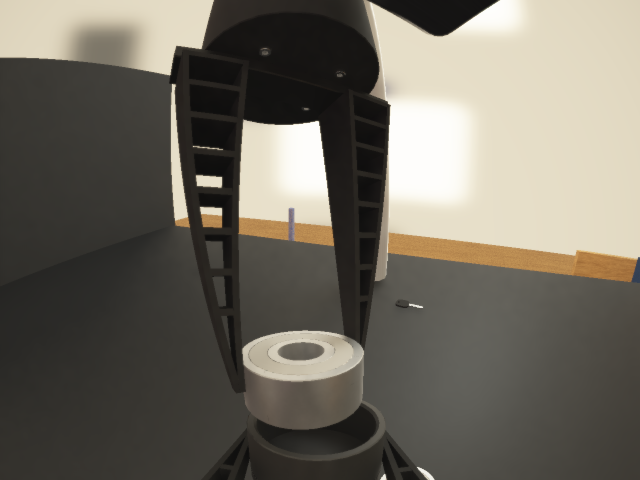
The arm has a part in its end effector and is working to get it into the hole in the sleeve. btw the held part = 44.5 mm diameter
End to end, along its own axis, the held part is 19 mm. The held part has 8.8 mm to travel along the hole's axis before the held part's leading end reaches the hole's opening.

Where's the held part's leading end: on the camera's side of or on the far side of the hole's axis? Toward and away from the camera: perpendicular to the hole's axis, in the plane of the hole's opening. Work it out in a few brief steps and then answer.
Leading end at (303, 394), hole at (316, 419)
Gap along the axis ≈ 8.8 mm
Pushed straight in, it lands at (303, 413)
Its miss has a component of 5.5 px away from the camera
Scale that way ≈ 1.24 px/mm
Offset = 5.5 / 1.24 = 4.4 mm
Answer: far side
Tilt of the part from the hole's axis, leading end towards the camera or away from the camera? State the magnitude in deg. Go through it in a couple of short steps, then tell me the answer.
If it were straight, the part would be seen about 64° from end-on
It's seen about 58° from end-on
Its rear end leans 64 - 58 = 6° towards the camera, so its leading end points away from the camera
Answer: away, 6°
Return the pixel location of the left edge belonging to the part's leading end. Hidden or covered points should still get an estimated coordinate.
(246, 393)
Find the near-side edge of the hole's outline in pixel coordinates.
(317, 453)
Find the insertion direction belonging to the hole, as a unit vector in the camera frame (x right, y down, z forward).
[-0.02, 1.00, -0.09]
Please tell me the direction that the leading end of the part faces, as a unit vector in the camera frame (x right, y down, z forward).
[0.03, 1.00, 0.03]
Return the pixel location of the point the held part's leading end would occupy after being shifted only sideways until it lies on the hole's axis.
(316, 399)
